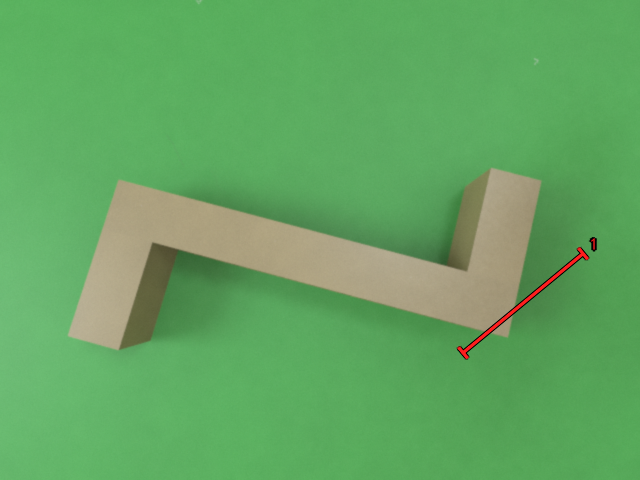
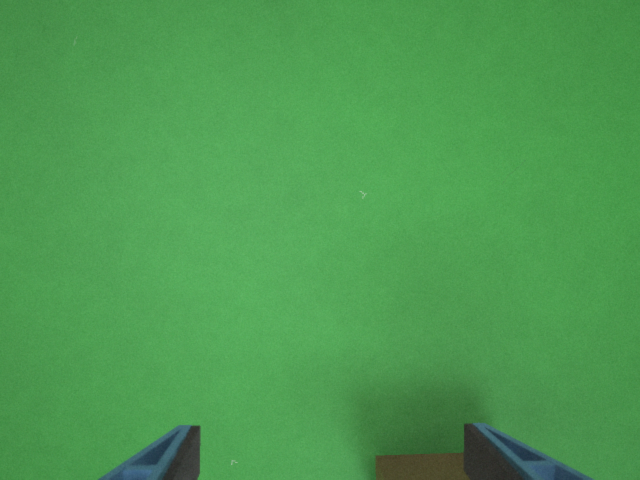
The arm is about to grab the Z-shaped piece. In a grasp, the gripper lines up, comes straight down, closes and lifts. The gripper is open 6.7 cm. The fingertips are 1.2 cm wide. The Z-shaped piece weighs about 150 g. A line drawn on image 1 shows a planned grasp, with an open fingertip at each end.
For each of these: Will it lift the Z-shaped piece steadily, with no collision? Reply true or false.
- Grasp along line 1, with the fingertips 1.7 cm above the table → false
